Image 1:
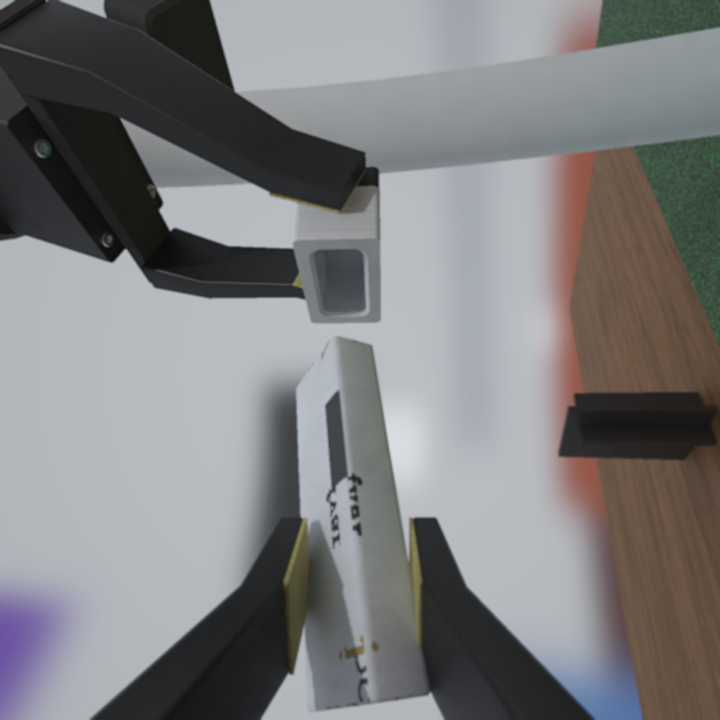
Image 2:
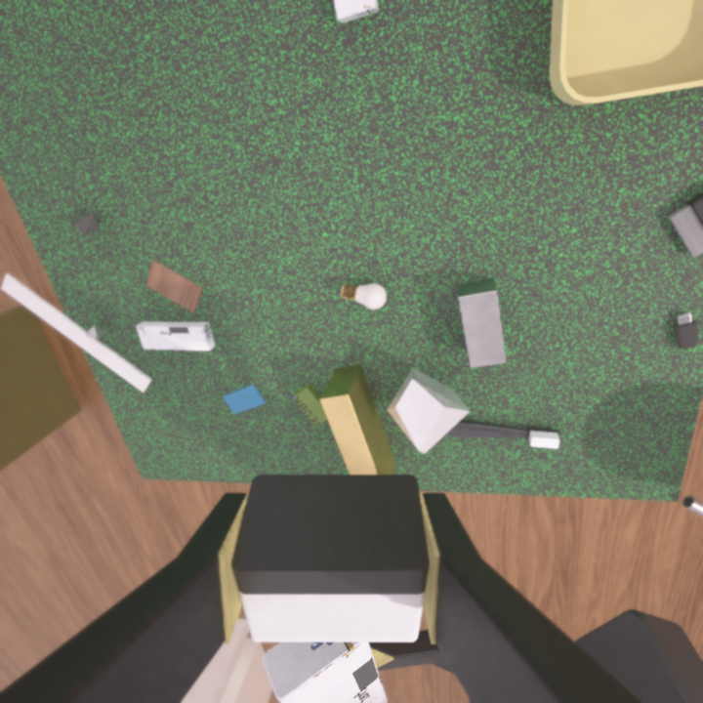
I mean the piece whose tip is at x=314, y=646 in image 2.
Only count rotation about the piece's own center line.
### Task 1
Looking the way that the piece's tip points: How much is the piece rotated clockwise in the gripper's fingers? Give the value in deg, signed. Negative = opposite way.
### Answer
30.2

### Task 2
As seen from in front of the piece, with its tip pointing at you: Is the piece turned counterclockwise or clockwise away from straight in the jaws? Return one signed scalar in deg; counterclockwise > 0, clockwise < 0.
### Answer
30.2

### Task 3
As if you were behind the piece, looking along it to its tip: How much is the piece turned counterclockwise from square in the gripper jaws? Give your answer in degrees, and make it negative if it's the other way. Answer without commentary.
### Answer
-30.2

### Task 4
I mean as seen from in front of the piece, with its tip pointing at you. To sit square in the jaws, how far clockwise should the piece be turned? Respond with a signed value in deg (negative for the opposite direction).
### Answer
30.2

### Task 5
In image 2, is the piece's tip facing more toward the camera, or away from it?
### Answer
toward
